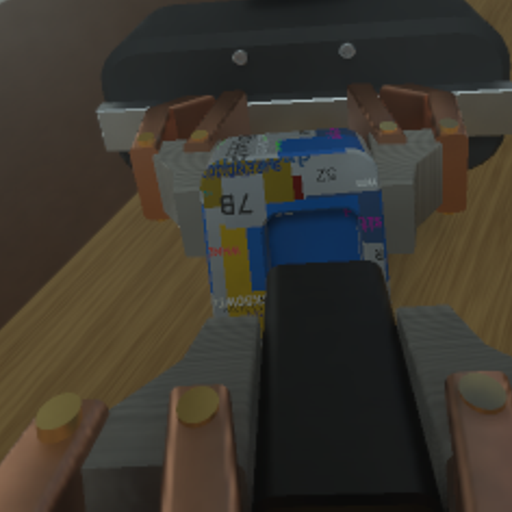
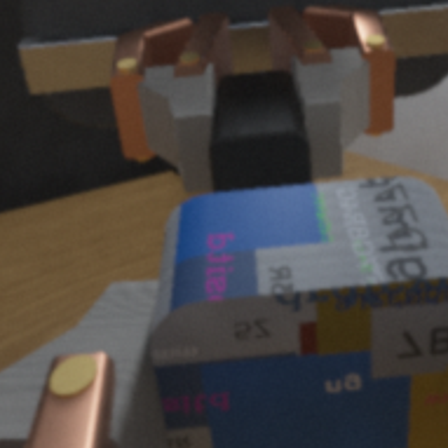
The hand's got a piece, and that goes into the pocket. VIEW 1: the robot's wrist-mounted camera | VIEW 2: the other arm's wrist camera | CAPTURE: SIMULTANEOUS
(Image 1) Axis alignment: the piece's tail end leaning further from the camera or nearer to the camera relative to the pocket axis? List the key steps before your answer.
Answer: If it were straight, the piece would be seen about 34° from end-on
It's seen about 45° from end-on
Its tail end leans 45 - 34 = 11° further from the camera, so its tip points nearer to the camera
Answer: Further

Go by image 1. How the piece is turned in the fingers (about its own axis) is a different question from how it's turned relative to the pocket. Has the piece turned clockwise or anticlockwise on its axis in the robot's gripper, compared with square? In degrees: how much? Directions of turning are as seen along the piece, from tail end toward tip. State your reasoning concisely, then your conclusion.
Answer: Across its tip, its midline runs from (273, 310) to (380, 306)
Square in the fingers, that would run from (273, 310) to (380, 306)
So it's rolled about 0°
Answer: 0°

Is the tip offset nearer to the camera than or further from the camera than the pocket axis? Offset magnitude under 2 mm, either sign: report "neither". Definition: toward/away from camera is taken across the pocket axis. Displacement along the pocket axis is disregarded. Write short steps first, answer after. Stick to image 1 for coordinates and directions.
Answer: Image 1: tip at (326, 308), pocket at (315, 260)
Image 2: tip at (262, 181), pocket at (280, 307)
Let g be the gap along the axis, d the offset away from image 1's camera, and s the offset to the right in image 1
s ≈ 1.1 mm
In image 1 it looks 7.4 mm out along the axis: 0.5 g + 0.87 d - 0.01 s = 7.4
In image 2 it looks 20.1 mm out along the axis: 0.8 g - 0.6 d + 0.02 s = 20.1
Solving: g = 22.0 mm, d = -4.1 mm
Answer: Nearer

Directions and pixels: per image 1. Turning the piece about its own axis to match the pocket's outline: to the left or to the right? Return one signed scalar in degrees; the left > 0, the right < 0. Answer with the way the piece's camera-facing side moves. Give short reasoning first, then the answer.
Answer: Across its tip, its midline runs from (273, 310) to (380, 306)
Matched to the pocket, that would run from (273, 311) to (380, 305)
So it's rolled about 1° to the right
Answer: 1

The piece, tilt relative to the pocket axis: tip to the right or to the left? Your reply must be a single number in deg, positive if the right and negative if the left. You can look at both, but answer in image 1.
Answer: 1

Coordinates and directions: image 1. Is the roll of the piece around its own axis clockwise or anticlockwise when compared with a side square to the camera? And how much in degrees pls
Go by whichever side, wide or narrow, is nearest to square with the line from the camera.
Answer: Clockwise, 1°
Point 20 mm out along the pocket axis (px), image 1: (322, 324)
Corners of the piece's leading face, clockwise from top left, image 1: (268, 265), (378, 259), (382, 350), (278, 354)
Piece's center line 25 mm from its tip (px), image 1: (342, 483)
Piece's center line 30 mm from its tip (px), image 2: (257, 112)
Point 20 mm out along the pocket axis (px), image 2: (270, 206)
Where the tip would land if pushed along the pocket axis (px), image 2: (272, 288)
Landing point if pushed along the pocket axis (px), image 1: (318, 241)

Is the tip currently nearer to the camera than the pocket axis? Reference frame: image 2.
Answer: Yes
